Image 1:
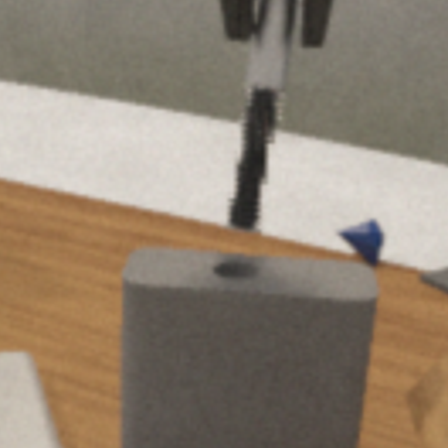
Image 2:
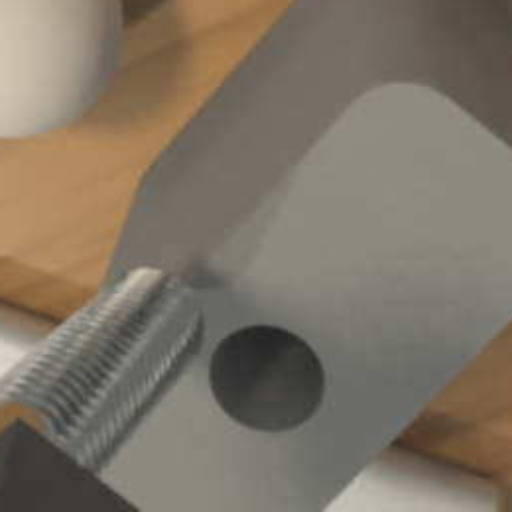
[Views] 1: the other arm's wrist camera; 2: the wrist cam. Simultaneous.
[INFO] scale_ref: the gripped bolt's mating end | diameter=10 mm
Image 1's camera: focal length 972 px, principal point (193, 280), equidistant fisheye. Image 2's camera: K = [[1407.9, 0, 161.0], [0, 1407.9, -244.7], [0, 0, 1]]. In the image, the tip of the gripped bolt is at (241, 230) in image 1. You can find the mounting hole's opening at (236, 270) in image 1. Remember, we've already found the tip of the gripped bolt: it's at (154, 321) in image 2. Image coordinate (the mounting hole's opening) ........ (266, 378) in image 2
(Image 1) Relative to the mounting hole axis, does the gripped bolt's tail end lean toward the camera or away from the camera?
away

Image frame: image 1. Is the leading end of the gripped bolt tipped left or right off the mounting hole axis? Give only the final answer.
left

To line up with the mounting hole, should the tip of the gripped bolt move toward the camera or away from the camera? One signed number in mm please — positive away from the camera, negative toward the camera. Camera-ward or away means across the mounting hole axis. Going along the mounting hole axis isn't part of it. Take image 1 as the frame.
-12.8

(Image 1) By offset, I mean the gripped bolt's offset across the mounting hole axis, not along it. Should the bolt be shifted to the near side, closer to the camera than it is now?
Yes

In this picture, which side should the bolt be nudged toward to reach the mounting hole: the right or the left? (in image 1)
It should be nudged toward the left.

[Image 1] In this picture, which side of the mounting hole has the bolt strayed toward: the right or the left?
It has strayed toward the right.

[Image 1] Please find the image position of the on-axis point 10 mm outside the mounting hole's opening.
(238, 229)

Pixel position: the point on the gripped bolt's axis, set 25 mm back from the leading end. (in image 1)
(258, 127)

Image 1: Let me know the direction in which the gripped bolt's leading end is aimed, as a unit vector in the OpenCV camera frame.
[-0.16, 0.98, 0.12]

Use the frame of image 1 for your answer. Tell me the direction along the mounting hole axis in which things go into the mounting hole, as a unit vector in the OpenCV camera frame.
[-0.04, 0.93, 0.37]

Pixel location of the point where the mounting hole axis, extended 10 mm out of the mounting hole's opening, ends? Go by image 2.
(257, 446)

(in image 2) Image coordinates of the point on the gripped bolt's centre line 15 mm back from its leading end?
(98, 376)

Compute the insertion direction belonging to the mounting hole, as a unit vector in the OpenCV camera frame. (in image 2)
[0.15, -0.16, 0.98]

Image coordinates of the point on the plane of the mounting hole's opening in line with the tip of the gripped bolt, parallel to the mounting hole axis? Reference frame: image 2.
(162, 289)

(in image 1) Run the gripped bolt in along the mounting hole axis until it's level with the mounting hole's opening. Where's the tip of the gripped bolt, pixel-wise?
(240, 251)
